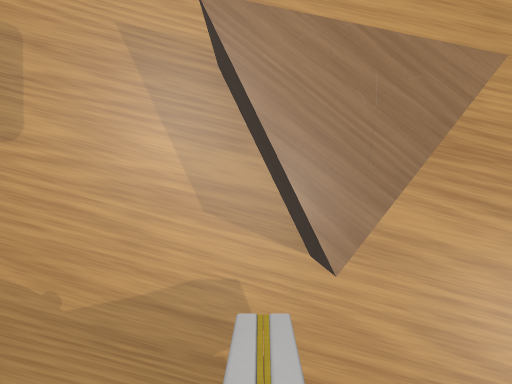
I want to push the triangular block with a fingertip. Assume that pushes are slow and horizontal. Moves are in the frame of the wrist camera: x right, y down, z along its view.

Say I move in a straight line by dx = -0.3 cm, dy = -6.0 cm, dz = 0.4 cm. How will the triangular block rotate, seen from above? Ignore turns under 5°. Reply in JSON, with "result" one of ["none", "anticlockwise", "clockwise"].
{"result": "clockwise"}

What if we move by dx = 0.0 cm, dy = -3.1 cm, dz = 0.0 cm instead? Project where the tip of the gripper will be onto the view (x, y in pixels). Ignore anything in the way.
(263, 222)

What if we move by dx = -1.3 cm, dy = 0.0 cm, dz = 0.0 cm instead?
(217, 337)

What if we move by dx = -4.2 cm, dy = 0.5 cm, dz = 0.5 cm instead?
(116, 347)
